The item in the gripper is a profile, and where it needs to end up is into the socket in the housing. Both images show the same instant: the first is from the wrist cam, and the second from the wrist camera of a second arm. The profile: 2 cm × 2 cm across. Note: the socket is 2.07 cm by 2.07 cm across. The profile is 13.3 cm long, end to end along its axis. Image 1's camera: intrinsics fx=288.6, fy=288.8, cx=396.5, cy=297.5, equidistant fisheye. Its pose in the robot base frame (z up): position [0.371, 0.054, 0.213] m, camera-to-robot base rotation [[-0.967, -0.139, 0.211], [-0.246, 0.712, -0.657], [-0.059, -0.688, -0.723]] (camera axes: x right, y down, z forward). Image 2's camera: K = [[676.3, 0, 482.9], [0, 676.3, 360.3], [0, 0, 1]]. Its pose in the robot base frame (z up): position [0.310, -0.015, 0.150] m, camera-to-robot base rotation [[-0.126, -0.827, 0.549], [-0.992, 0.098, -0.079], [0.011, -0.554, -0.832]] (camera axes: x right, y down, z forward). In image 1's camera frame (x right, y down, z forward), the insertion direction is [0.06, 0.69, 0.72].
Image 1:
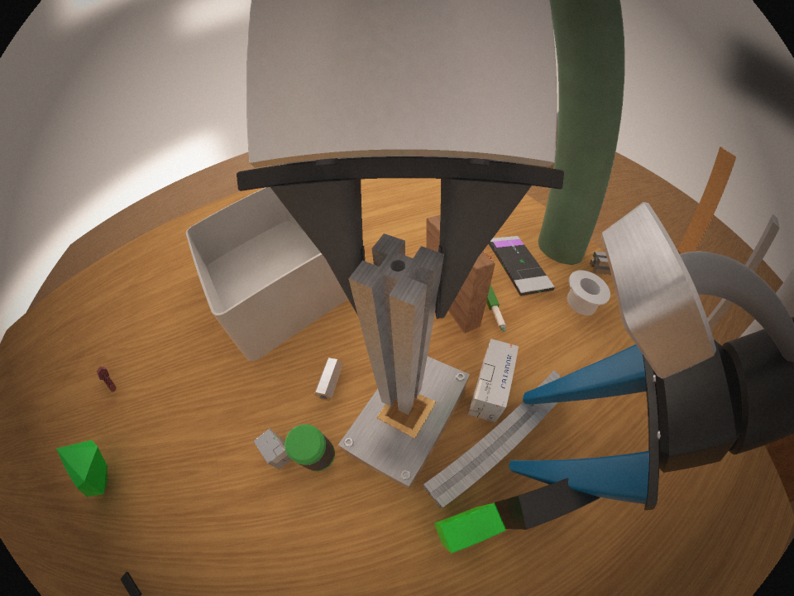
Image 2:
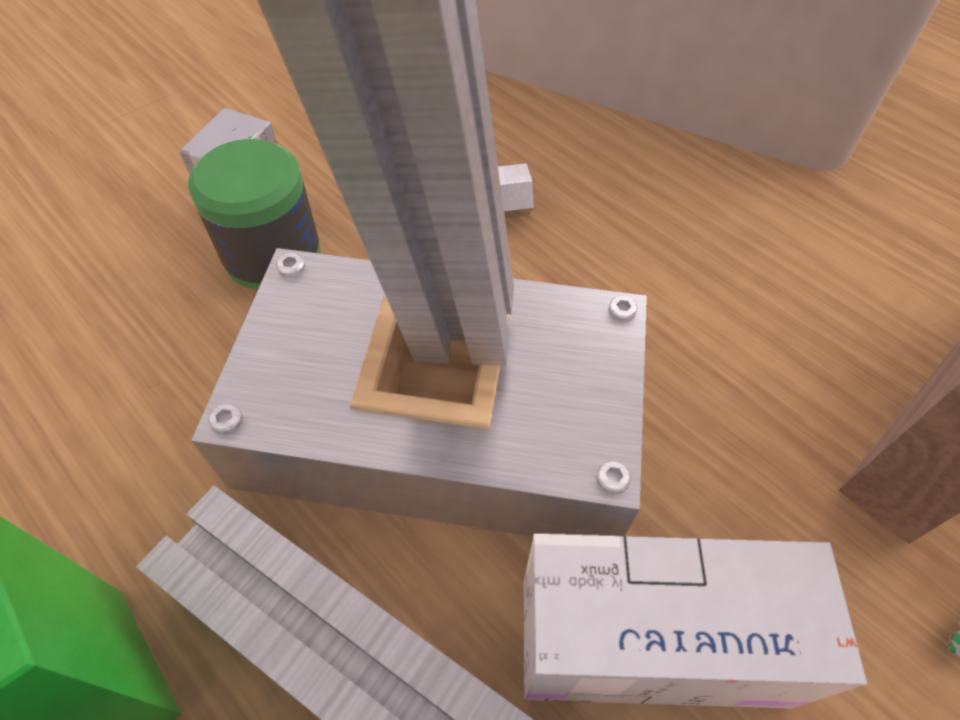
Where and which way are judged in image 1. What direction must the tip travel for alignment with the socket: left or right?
right
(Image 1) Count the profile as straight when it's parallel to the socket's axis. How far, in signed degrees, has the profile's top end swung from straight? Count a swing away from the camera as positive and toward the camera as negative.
-9°
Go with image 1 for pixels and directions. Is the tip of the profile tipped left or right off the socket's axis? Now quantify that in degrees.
left, 1°
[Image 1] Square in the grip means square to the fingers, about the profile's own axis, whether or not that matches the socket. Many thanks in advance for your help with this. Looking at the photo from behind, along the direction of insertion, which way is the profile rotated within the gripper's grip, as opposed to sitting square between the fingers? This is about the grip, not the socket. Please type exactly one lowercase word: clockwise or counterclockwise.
clockwise
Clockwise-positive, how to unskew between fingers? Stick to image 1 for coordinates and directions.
-28°
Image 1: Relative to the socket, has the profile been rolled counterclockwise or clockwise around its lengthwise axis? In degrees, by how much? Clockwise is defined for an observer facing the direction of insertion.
counterclockwise, 3°
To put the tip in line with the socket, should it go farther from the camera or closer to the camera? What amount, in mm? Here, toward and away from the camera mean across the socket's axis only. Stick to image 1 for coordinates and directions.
closer, 9.0 mm
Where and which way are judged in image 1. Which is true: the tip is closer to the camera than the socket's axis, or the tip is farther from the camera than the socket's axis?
farther
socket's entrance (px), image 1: (406, 409)
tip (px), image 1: (401, 396)
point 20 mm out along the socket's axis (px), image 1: (405, 398)
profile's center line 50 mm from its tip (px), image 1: (400, 370)
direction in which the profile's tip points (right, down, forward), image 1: [0.02, 0.57, 0.82]
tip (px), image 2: (465, 323)
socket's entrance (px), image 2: (433, 356)
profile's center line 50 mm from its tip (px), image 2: (420, 155)
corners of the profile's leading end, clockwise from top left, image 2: (427, 285), (514, 286), (506, 365), (414, 362)
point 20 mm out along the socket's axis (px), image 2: (427, 298)
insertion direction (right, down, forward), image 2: [-0.01, 0.55, 0.83]
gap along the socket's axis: 3.8 mm
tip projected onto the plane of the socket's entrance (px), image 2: (465, 333)
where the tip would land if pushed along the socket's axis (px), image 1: (401, 398)
